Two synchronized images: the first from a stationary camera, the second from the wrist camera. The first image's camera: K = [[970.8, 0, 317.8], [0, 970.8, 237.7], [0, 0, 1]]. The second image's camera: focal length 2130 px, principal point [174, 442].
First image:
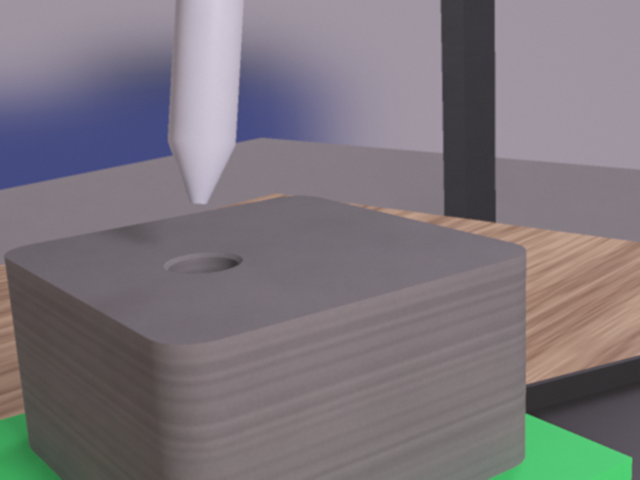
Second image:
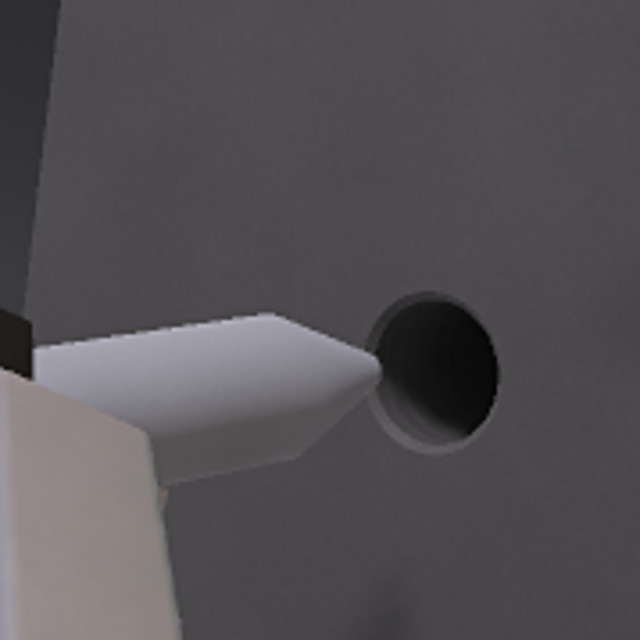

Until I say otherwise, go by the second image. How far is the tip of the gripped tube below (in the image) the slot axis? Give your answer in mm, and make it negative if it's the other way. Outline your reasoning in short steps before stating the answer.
Leading end at [368, 371], slot at [430, 373]
Gap along the axis ≈ 14.2 mm
Pushed straight in, it lands at [440, 360]
Its miss has a component of 11.8 px toward the top of the picture
Scale that way ≈ 9.14 px/mm
Offset = 11.8 / 9.14 = 1.3 mm
So: -1.3
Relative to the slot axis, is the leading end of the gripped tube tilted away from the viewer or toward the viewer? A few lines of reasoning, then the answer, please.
Leading end at [368, 371]
30 mm back along its center line: [143, 410]
If it were straight, that would be at [191, 398]
The difference has a component of 54.5 px away from the viewer
At about 8.14 px/mm, that's 54.5 / 8.14 = 6.7 mm
Its rear end leans asin(6.7 / 30) = 13° that way, so its leading end points toward the viewer
So: toward
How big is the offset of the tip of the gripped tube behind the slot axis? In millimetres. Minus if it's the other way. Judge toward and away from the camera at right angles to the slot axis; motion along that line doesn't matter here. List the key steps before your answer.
The second image: leading end at [368, 371], slot at [430, 373]
The first image: leading end at [198, 203], slot at [203, 262]
Let g be the gap along the axis, d the offset away from the second image's camera, and s the offset downward in the second image
s ≈ -1.3 mm
In the second image it looks 6.2 mm out along the axis: 0.54 g + 0.84 d = 6.2
In the first image it looks 13.2 mm out along the axis: 0.97 g + 0.2 d + 0.17 s = 13.2
Solving: g = 14.2 mm, d = -1.7 mm
So: -1.7
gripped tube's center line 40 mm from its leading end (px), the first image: [208, 21]
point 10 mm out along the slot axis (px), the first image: [199, 219]
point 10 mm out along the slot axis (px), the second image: [380, 381]
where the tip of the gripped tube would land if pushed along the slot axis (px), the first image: [203, 265]
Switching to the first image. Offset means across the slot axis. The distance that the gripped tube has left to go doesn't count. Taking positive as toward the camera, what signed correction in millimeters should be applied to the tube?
-2.0 mm
